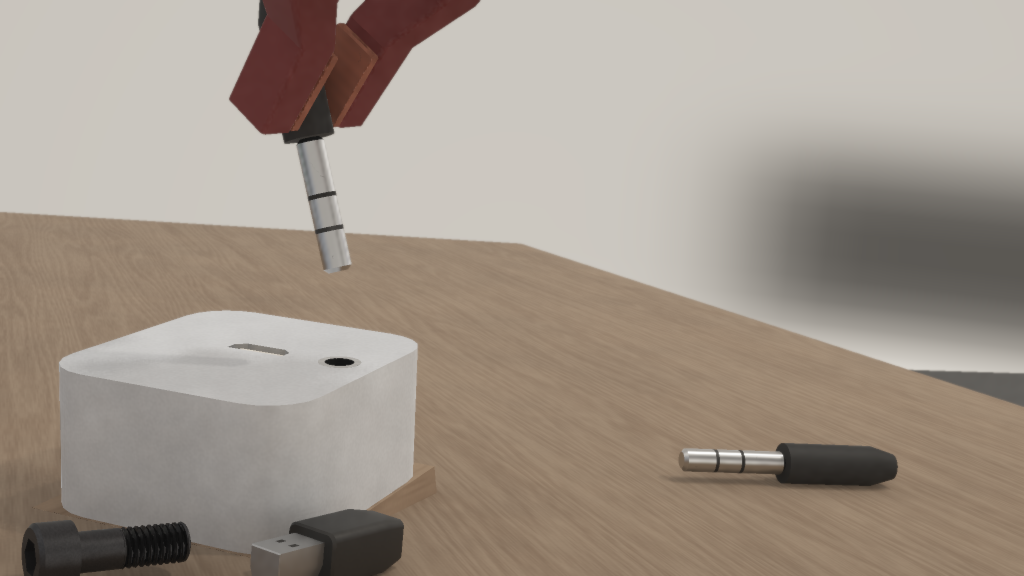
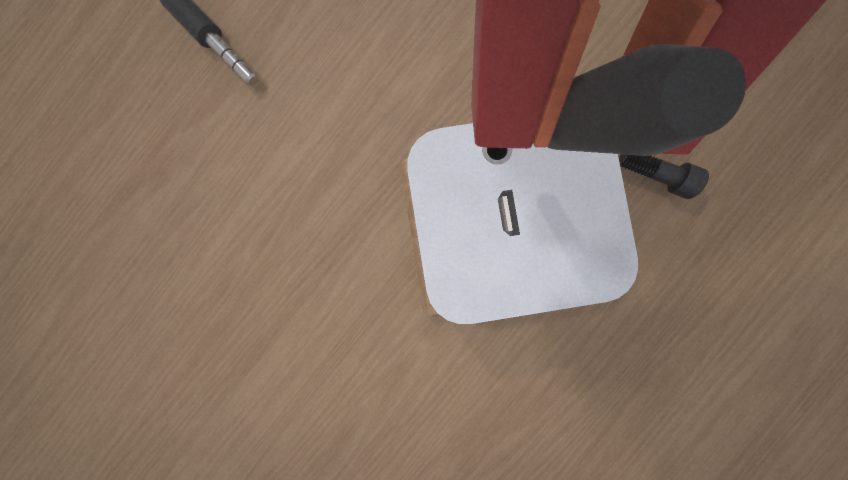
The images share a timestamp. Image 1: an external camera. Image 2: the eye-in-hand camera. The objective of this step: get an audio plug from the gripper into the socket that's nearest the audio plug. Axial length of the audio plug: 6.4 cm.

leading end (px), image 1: [338, 271]
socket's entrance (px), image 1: [339, 362]
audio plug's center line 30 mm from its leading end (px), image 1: [309, 138]
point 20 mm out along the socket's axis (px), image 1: [341, 275]
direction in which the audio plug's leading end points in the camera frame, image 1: [0.21, 0.98, 0.04]
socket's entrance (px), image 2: [497, 149]
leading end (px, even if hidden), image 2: [519, 125]
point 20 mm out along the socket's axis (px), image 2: [513, 127]
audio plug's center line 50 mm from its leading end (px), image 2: [621, 107]
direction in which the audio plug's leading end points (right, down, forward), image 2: [0.01, -0.25, 0.97]
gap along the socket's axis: 21 mm
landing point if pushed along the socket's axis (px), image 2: [501, 149]
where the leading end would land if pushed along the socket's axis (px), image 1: [336, 363]

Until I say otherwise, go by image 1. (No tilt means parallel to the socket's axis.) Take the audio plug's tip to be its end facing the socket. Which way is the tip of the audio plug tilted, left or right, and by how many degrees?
Right, 14 degrees

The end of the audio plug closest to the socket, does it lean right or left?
It leans right.

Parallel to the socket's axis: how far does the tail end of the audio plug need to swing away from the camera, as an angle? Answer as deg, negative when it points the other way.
-12

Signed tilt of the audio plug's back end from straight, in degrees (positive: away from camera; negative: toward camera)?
+12°
